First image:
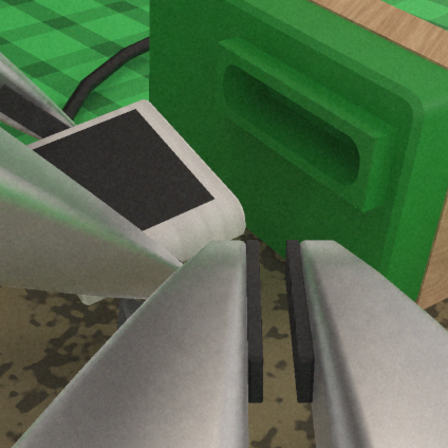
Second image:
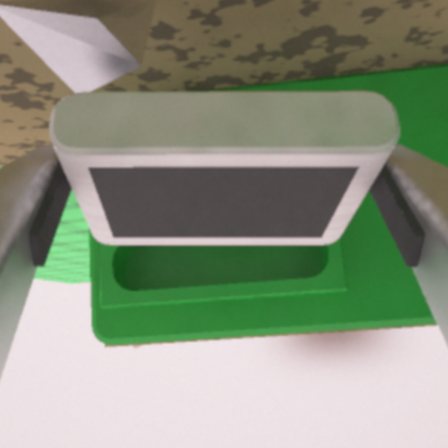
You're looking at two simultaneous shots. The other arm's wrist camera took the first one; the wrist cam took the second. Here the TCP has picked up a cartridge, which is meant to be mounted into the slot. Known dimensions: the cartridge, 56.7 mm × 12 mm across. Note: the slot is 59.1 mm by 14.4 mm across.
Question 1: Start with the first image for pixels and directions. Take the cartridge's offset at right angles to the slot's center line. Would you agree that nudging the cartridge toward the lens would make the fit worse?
No

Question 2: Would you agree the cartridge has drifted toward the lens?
No

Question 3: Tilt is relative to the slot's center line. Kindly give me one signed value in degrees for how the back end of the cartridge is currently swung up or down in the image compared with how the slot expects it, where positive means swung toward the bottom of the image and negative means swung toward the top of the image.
+5°

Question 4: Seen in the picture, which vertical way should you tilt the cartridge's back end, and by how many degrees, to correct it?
Up, 5°

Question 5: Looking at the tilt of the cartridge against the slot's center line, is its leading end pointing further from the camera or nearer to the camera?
nearer

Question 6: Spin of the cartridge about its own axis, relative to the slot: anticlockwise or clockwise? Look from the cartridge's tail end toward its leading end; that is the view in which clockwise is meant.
clockwise
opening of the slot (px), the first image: (285, 122)
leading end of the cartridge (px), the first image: (192, 161)
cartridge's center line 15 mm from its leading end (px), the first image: (141, 183)
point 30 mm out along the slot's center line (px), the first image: (196, 149)
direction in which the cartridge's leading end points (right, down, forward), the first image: [0.86, -0.42, 0.28]
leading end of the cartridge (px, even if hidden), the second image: (216, 220)
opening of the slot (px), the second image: (218, 258)
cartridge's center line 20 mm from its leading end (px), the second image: (218, 182)
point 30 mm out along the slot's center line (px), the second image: (208, 242)
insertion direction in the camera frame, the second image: [0.12, 0.24, 0.96]
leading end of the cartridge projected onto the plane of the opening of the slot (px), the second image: (224, 239)
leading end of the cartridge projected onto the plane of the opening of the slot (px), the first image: (279, 134)

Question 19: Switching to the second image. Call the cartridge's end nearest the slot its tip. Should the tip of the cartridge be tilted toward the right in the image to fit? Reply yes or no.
yes

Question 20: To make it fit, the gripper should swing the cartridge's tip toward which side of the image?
Right
